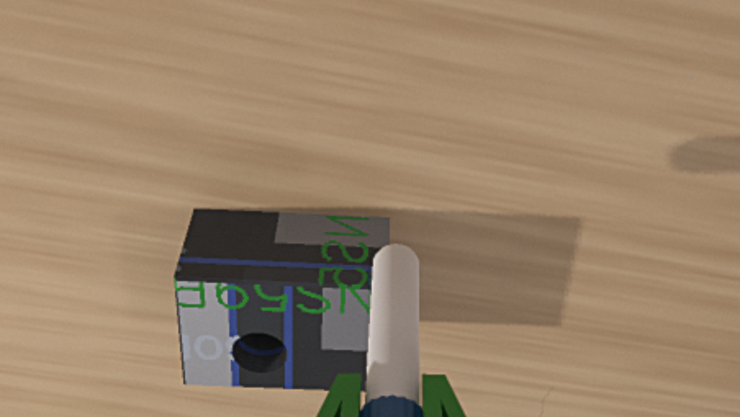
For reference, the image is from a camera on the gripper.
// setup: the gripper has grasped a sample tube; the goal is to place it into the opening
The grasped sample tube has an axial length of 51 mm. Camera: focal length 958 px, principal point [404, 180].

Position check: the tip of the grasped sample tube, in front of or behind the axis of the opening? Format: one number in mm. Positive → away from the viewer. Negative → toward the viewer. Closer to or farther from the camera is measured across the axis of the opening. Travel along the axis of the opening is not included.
-36

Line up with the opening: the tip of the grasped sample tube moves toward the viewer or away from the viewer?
away

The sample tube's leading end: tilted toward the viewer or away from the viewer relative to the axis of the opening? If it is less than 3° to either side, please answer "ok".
ok

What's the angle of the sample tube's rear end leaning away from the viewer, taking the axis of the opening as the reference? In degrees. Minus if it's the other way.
-0.3

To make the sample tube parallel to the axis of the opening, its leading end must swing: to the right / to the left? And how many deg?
0.9° left

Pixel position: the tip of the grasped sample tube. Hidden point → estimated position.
[396, 260]

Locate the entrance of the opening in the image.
[259, 353]

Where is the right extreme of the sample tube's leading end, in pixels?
[416, 262]

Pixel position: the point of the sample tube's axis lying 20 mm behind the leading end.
[394, 335]

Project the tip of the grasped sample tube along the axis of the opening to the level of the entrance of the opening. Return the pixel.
[396, 229]

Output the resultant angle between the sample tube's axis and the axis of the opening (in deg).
1.0
